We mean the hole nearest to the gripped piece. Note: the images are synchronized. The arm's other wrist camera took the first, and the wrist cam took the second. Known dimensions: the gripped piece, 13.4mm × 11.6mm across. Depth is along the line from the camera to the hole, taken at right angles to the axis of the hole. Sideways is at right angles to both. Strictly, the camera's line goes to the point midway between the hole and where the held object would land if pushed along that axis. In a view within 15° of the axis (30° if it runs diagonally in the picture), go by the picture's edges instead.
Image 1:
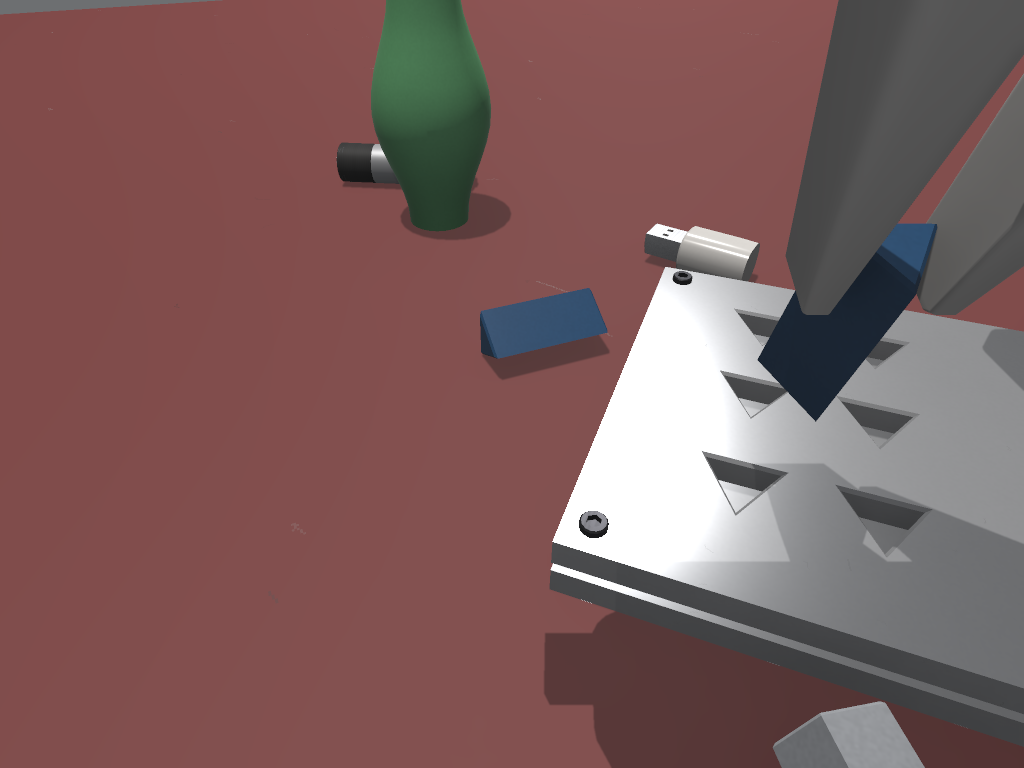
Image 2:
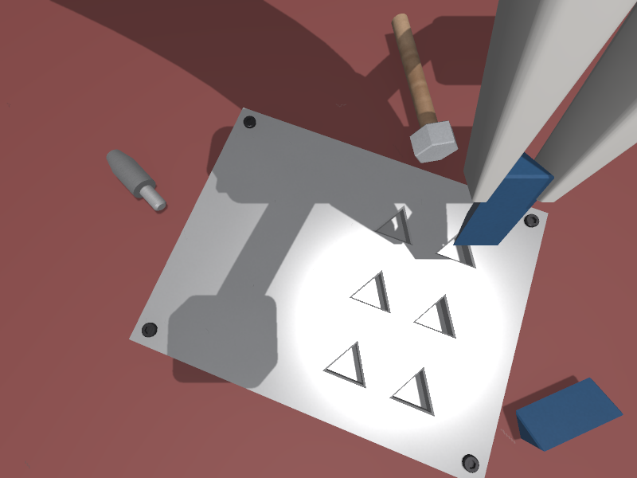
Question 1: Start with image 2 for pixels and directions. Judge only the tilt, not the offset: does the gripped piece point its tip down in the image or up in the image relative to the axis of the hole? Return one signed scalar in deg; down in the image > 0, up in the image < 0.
15

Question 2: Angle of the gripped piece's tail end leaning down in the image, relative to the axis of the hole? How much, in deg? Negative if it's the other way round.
-15

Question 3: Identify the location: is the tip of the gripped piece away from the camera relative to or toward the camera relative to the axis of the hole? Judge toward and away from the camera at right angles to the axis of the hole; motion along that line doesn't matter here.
Toward

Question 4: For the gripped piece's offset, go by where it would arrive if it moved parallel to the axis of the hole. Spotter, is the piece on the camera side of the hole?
Yes

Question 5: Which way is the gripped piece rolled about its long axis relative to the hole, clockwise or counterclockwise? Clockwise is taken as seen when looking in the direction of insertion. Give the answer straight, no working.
Counterclockwise

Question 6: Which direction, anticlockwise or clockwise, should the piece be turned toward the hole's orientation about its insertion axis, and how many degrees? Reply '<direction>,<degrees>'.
clockwise,21

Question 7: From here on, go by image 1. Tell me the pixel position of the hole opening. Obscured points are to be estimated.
(741, 478)

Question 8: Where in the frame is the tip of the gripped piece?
(802, 381)

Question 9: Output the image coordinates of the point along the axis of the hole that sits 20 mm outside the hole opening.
(768, 395)

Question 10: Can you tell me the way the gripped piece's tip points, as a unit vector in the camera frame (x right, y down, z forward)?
[0.00, 0.54, 0.84]

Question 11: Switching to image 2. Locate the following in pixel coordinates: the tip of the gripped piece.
(471, 235)

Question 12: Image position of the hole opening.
(458, 249)

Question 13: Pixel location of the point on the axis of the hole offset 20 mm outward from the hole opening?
(483, 236)

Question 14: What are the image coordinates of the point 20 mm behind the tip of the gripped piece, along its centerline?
(500, 194)

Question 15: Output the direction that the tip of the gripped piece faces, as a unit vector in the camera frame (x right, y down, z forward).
[0.00, 0.52, 0.86]

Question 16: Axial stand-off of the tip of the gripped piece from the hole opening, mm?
23 mm

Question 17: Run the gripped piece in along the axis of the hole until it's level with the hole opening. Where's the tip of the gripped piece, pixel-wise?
(445, 250)

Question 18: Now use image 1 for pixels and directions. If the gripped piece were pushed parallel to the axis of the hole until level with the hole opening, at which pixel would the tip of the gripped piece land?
(767, 477)
